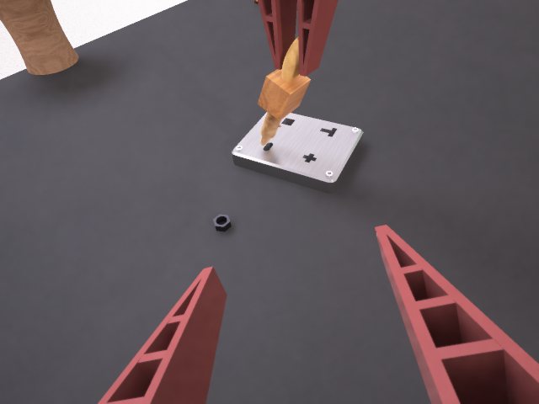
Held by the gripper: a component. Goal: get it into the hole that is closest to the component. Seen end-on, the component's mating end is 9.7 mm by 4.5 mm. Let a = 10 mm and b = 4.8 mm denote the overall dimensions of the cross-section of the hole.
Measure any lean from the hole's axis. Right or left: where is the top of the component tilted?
right
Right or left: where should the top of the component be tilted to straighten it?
left
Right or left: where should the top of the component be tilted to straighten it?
left
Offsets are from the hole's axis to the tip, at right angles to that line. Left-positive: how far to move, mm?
-2.3 mm
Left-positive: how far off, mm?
2.3 mm
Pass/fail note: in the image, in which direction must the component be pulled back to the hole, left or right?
Right
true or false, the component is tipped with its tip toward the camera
false
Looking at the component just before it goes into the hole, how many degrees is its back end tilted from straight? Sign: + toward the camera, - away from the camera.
+12°
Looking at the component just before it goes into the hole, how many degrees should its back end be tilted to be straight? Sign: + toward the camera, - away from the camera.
-12°
